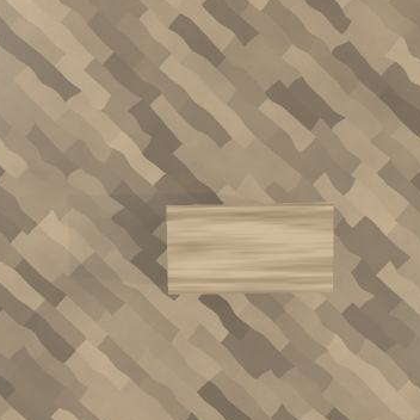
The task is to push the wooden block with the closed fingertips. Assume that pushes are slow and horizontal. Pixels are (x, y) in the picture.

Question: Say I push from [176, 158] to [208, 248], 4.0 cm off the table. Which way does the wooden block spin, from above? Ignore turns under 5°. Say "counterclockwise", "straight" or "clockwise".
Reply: counterclockwise

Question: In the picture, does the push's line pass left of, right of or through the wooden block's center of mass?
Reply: Left of it

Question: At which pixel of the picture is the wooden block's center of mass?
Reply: [243, 249]

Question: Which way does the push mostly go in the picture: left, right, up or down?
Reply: down
